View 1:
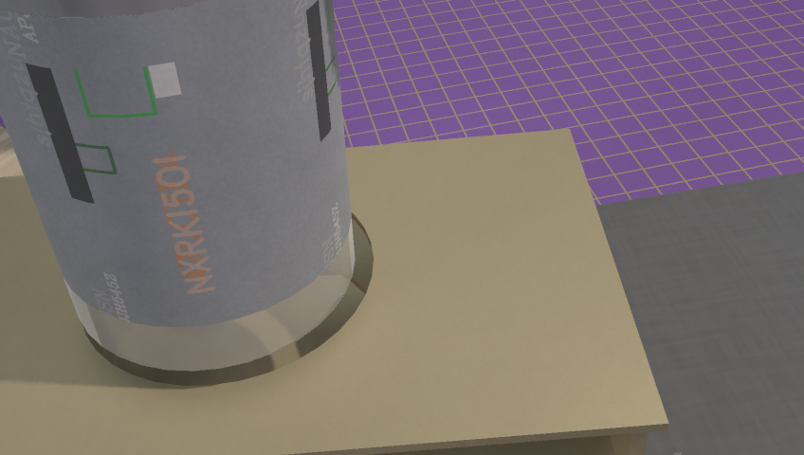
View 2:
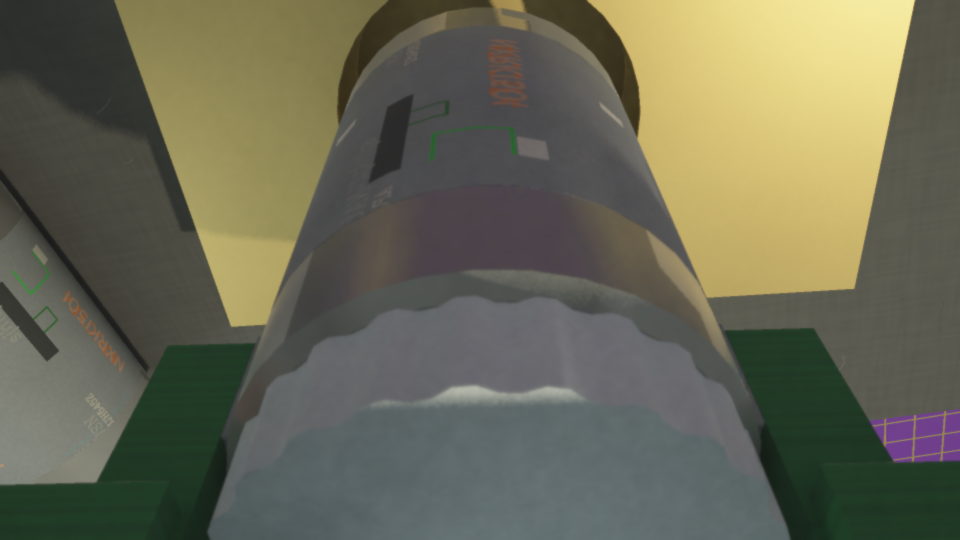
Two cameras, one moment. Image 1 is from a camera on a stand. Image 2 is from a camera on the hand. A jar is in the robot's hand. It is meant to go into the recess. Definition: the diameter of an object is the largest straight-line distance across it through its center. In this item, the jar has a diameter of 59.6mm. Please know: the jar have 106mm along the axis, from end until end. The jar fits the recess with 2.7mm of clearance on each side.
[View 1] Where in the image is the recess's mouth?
(228, 271)
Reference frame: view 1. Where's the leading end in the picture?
(218, 271)
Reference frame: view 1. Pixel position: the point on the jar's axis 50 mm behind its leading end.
(172, 68)
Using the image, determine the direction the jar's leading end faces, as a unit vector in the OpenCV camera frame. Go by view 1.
[0.03, 0.76, 0.65]
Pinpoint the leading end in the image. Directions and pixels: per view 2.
(484, 147)
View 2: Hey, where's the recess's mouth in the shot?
(487, 124)
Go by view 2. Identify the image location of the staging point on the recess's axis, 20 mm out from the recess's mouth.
(485, 165)
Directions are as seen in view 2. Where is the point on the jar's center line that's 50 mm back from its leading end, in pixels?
(487, 279)
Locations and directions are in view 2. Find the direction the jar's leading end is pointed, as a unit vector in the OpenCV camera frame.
[-0.01, -0.55, 0.83]
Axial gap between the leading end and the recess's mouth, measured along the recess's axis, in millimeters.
4 mm
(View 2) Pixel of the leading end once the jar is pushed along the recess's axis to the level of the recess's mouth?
(484, 140)
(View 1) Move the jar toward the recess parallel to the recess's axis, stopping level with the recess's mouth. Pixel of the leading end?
(221, 282)
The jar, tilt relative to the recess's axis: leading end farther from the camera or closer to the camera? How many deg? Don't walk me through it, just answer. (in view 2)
0°
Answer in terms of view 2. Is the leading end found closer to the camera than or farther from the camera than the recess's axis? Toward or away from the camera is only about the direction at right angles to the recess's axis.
farther
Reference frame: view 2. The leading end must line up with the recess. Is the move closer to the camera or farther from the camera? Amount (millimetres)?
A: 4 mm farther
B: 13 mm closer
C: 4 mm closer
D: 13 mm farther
C
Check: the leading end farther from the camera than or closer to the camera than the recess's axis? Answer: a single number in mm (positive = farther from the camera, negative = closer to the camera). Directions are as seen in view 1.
-3
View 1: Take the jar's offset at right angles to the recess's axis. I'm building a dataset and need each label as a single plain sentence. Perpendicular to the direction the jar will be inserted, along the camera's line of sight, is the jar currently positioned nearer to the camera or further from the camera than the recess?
It is positioned nearer to the camera.
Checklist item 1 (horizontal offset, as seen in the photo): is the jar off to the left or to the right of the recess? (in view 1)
Left
